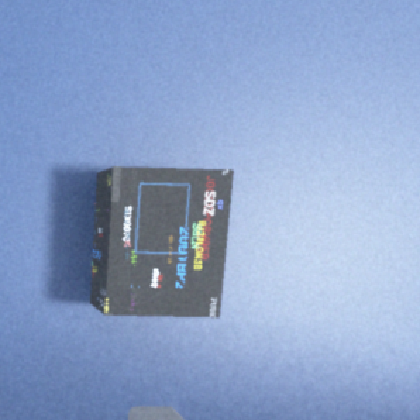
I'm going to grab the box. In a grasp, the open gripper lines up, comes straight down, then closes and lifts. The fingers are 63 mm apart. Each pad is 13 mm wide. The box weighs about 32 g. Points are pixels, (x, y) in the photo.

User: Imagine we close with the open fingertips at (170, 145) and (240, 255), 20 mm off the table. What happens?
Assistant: It slips out as the fingers close.
